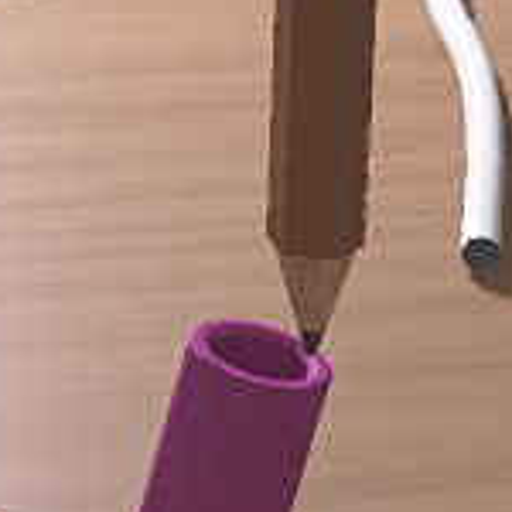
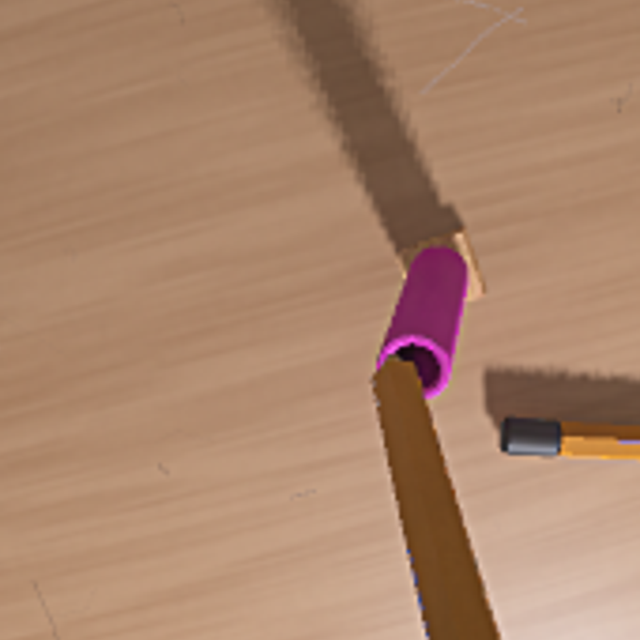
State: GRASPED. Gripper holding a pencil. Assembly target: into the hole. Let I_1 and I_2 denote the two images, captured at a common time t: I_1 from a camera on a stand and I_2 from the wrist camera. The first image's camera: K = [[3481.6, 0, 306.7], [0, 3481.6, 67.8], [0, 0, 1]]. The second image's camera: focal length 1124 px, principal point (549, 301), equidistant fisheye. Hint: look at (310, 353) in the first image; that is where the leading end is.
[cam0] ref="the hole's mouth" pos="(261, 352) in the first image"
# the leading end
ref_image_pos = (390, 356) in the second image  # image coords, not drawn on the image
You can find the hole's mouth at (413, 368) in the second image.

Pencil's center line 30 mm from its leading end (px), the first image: (323, 57)
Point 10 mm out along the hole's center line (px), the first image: (289, 260)
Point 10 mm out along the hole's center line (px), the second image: (407, 390)
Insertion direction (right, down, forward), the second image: [0.00, -0.35, 0.94]
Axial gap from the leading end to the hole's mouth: 3 mm
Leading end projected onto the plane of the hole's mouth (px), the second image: (392, 350)
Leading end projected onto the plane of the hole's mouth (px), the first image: (303, 378)

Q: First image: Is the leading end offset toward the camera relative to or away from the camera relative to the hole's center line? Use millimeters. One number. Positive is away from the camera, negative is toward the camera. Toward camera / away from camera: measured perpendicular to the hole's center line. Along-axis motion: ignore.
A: -3

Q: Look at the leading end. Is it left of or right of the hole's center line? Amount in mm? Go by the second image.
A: Left, 5 mm

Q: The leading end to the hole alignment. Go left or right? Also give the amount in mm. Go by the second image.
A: Right, 5 mm
